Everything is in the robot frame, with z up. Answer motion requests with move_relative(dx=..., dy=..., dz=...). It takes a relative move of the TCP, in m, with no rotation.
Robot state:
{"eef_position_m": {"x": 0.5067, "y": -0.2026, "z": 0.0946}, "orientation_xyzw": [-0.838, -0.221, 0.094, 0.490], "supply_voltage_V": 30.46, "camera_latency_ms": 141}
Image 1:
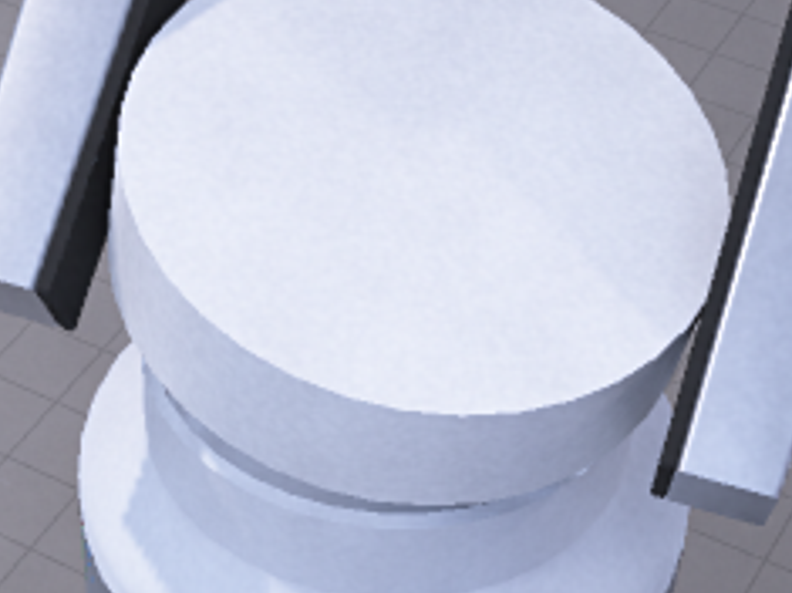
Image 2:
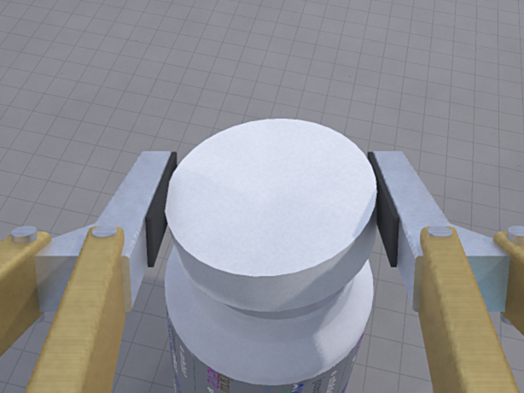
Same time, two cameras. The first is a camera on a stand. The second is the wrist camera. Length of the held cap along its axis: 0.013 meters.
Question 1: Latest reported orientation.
[-0.838, -0.221, 0.094, 0.490]
